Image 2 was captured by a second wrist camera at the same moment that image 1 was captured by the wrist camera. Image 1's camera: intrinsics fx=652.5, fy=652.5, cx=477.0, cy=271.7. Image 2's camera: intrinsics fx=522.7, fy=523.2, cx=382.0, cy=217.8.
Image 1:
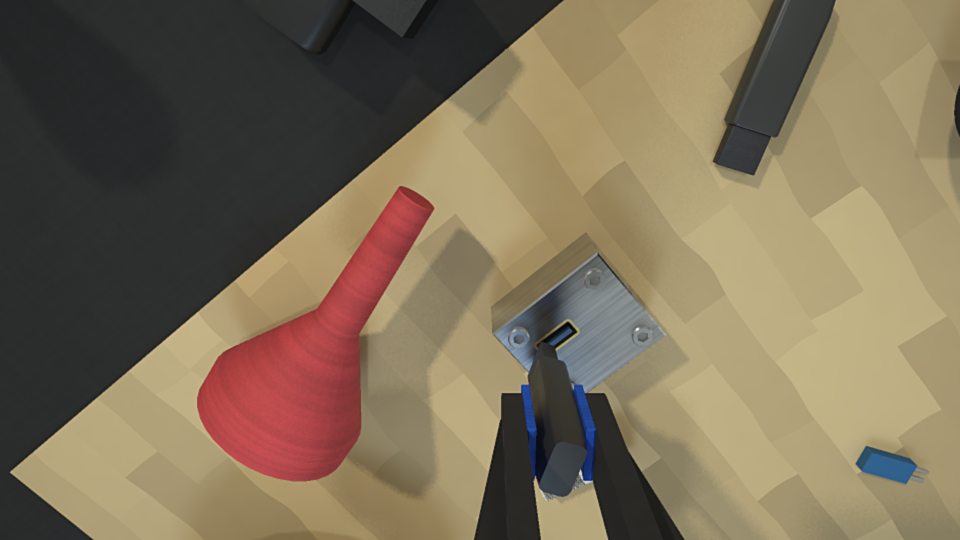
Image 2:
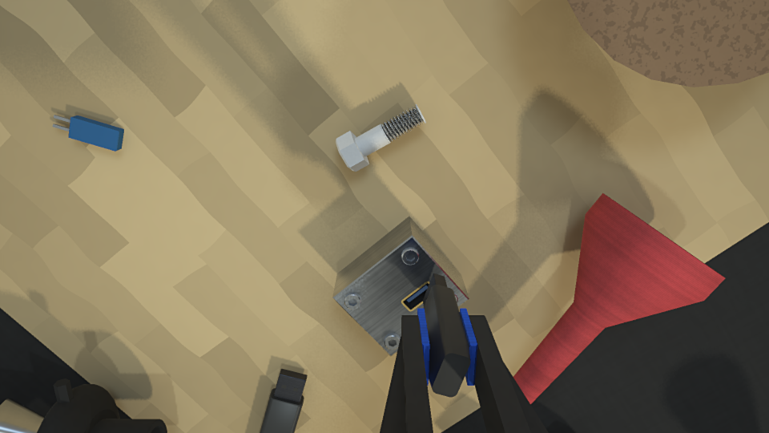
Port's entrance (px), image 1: (556, 338)
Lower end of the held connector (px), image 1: (540, 361)
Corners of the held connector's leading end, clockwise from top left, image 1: (540, 341), (555, 345), (541, 380), (526, 376)
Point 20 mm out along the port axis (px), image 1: (565, 370)
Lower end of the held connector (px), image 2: (433, 288)
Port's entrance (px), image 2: (419, 296)
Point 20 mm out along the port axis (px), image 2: (422, 324)
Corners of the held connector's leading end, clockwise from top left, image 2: (433, 272), (444, 276), (433, 304), (422, 301)
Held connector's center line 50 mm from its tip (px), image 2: (450, 371)
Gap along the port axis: 4 mm
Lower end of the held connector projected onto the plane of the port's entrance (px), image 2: (432, 283)
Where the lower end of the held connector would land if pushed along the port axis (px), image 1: (539, 354)

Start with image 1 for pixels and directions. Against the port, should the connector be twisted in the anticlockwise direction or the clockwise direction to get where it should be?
clockwise

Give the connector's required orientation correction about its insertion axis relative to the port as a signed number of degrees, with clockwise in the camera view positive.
32°

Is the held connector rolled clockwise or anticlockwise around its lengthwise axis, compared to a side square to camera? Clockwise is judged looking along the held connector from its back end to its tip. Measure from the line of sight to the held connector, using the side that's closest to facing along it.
Clockwise

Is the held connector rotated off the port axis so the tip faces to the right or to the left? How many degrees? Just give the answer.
0°

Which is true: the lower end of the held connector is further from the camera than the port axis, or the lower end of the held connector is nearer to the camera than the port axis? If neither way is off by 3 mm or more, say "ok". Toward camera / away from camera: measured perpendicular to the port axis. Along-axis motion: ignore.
Further

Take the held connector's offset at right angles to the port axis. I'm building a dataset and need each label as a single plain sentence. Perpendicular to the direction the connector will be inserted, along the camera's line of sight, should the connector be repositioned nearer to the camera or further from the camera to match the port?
It should be repositioned nearer to the camera.

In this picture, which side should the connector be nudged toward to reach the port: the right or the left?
It should be nudged toward the right.

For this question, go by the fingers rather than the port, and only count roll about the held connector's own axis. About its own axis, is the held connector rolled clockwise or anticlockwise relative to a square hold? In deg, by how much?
Clockwise, 18°

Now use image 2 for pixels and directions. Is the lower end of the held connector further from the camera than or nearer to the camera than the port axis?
Nearer

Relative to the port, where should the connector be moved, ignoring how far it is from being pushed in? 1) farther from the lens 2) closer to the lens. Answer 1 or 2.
1
